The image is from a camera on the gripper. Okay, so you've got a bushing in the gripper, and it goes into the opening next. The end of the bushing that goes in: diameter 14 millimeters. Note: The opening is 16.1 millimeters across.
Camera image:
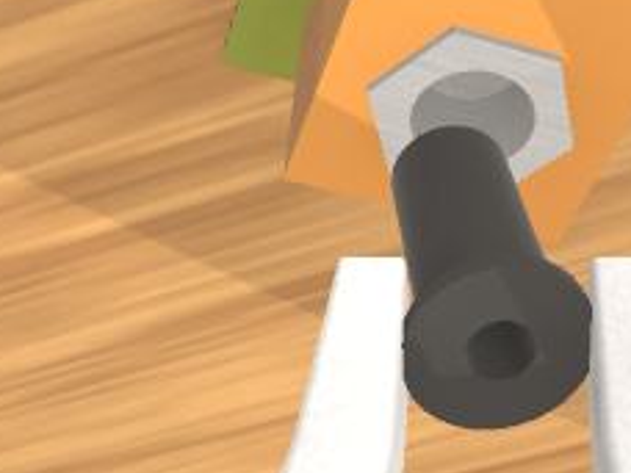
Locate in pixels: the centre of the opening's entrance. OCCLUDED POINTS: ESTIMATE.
(473, 120)
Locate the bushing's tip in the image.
(450, 178)
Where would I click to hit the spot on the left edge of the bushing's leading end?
(391, 185)
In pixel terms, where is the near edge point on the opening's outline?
(470, 70)
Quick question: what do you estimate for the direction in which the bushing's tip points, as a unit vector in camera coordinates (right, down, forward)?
[-0.19, -0.42, 0.89]
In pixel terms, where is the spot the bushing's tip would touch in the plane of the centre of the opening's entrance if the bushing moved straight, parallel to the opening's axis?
(447, 110)
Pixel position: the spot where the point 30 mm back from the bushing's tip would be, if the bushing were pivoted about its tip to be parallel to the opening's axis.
(458, 388)
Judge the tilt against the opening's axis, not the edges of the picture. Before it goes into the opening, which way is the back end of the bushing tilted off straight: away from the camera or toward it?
The back end is tilted 12° toward the camera.
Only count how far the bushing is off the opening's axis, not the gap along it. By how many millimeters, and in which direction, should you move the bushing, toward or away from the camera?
2.0 mm away from the camera
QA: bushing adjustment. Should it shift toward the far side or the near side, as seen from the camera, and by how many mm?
Far side, 2.0 mm
